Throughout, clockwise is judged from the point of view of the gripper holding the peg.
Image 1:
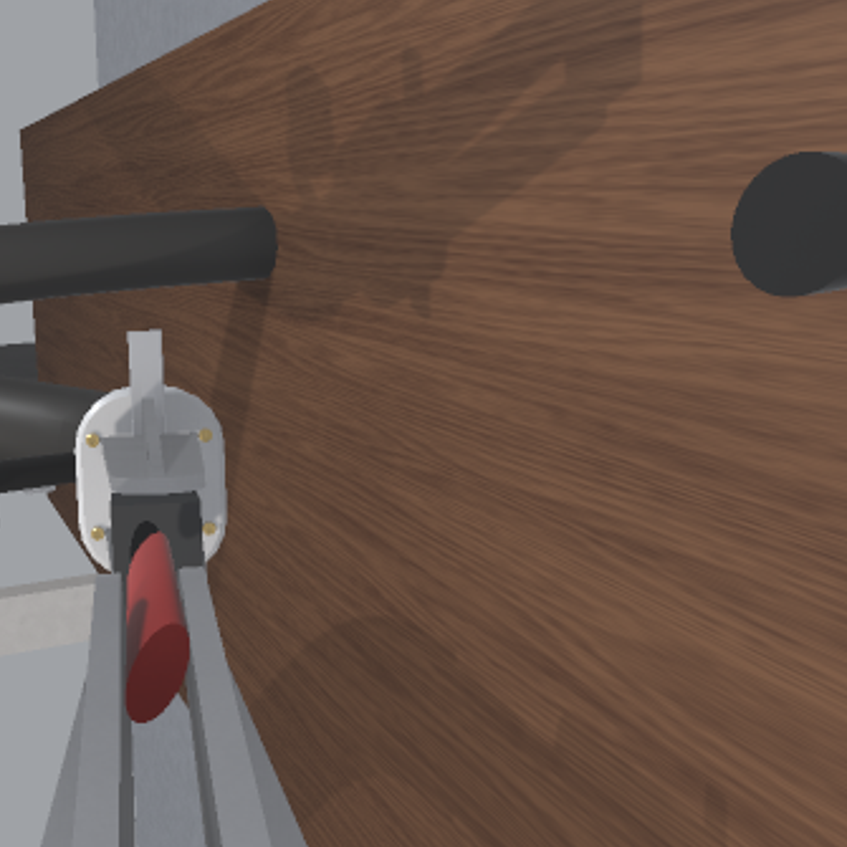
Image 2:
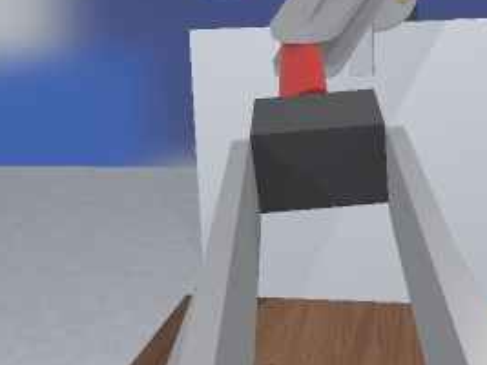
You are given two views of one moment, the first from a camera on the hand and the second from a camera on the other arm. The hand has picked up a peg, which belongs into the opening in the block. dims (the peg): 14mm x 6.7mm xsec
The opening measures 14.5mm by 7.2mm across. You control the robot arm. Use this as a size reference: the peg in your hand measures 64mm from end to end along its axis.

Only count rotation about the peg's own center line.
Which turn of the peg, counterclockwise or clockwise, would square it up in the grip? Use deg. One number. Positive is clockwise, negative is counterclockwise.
-28

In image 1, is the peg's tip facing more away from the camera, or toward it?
away

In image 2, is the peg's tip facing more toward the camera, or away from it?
toward
